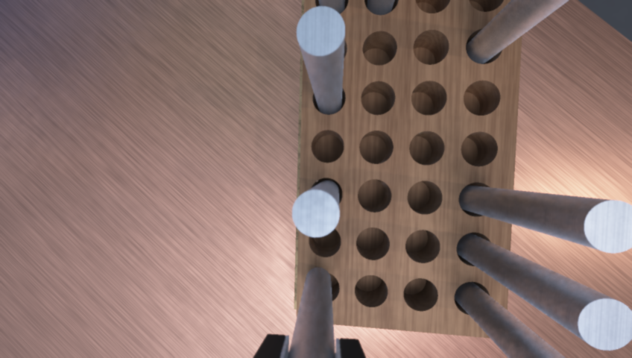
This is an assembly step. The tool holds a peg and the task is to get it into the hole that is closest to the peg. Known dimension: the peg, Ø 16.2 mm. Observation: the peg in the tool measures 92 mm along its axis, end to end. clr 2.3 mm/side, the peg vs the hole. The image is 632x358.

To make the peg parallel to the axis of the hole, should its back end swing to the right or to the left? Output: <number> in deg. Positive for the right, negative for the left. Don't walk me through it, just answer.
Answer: -2.3
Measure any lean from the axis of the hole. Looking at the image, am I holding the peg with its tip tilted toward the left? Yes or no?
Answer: Yes
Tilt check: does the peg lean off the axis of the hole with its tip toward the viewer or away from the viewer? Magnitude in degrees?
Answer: Away, 4.6°
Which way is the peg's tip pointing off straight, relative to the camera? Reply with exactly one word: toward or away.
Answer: away
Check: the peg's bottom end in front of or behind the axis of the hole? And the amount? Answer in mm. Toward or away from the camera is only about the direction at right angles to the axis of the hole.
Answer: In front, 5 mm
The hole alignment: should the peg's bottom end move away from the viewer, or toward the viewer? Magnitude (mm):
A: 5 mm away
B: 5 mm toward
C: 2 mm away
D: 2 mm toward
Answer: A
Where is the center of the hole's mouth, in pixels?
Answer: (323, 287)
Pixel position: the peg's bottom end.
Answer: (318, 280)
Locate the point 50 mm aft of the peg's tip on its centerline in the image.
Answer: (314, 324)
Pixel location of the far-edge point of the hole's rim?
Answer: (321, 303)
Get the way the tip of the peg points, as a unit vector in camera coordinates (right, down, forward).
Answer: [0.04, 0.04, 1.00]
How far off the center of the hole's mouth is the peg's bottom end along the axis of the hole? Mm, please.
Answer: 2 mm
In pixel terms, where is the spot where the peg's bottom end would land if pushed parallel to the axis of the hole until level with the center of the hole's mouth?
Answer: (318, 278)
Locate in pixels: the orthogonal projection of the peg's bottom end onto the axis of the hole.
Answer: (323, 289)
